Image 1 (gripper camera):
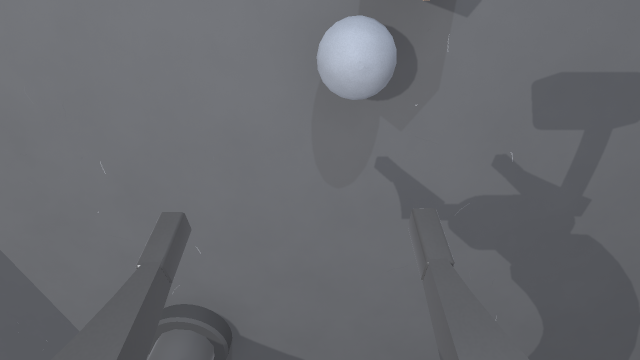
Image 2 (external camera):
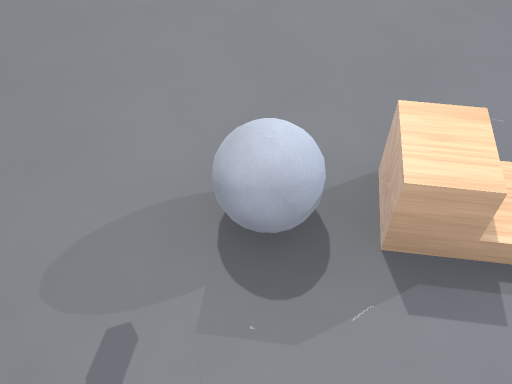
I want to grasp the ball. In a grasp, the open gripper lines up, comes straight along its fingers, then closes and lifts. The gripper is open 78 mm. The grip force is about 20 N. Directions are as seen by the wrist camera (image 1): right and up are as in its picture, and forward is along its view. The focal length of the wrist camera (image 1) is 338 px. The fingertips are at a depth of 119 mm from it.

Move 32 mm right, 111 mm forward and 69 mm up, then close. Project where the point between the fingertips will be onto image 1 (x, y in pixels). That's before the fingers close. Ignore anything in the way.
[355, 99]

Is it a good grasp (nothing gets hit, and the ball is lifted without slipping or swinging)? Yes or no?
No
